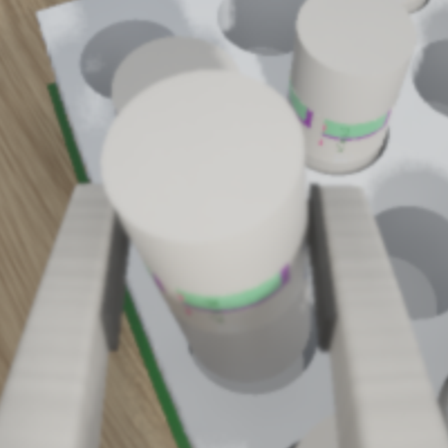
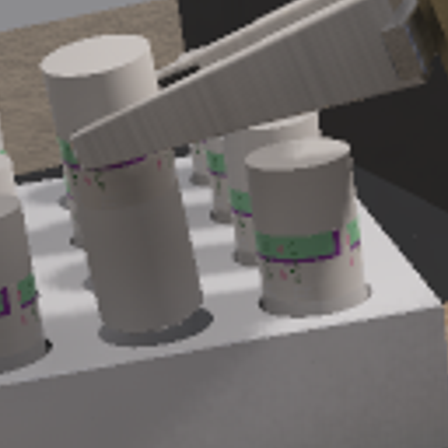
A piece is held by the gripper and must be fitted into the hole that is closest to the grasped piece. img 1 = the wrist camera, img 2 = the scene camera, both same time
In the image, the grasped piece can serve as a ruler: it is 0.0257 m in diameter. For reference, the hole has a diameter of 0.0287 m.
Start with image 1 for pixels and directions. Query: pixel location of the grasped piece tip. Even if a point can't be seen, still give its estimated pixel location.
(248, 324)

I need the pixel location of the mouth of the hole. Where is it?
(252, 330)

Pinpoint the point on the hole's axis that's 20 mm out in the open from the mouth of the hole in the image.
(257, 299)

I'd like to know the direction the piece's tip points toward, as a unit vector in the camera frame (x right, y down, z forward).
[0.12, 0.61, 0.78]

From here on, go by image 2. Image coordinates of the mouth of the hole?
(155, 325)

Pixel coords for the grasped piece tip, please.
(152, 310)

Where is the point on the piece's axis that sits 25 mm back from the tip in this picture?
(132, 219)

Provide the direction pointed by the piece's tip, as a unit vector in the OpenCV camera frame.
[0.18, 0.89, 0.42]

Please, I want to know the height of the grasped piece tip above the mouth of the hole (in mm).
4.3 mm

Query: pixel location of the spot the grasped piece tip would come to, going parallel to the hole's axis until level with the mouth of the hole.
(155, 327)

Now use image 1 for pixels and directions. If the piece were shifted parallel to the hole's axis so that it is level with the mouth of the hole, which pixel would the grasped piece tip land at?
(247, 330)

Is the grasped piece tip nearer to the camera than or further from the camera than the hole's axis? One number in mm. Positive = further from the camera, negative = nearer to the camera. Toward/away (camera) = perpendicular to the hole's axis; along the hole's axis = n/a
-0.3

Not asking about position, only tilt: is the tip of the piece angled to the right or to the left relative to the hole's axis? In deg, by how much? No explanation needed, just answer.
Right, 7.4°

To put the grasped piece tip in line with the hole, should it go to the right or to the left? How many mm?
Right, 1.0 mm

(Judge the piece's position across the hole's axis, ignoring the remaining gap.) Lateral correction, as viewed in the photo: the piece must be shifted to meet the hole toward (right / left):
Right
